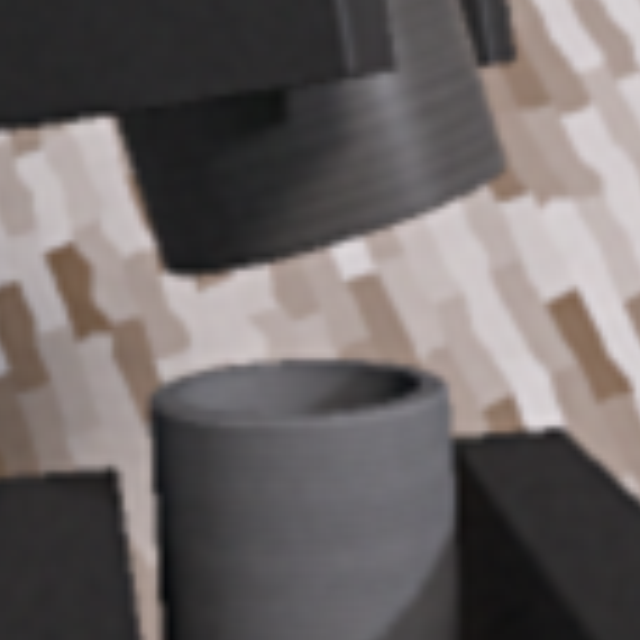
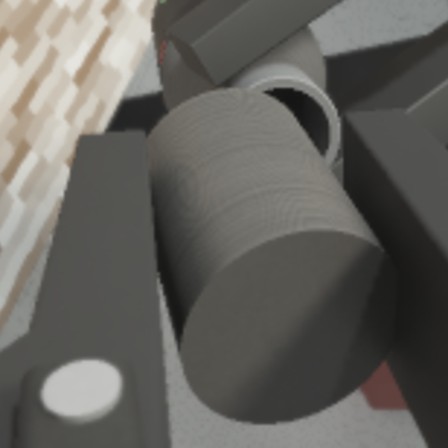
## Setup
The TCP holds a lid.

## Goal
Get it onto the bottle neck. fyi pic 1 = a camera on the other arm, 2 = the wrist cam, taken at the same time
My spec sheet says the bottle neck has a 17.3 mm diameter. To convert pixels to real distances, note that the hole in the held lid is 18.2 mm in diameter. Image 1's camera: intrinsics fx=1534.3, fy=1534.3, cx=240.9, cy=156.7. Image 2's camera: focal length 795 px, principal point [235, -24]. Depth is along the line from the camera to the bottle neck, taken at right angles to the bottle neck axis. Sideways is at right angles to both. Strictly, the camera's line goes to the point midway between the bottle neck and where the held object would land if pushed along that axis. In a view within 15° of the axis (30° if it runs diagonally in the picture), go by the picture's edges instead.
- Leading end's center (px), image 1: [335, 217]
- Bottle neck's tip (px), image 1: [298, 386]
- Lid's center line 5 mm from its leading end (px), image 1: [311, 142]
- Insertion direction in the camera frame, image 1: [0.05, 1.00, 0.05]
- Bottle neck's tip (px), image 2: [281, 137]
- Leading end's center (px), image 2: [222, 166]
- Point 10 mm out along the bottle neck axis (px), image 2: [296, 160]
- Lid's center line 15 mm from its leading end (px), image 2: [255, 239]
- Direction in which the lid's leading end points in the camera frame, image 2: [-0.26, -0.32, 0.91]
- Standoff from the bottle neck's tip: 9 mm
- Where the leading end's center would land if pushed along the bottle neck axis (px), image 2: [215, 145]
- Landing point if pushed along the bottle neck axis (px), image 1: [341, 355]
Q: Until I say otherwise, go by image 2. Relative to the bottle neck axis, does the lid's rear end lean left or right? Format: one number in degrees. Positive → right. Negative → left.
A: 1
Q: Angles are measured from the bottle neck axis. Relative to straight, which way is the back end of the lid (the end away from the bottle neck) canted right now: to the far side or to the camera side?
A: Far side
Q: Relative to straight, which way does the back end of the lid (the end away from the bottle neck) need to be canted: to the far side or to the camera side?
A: Camera side
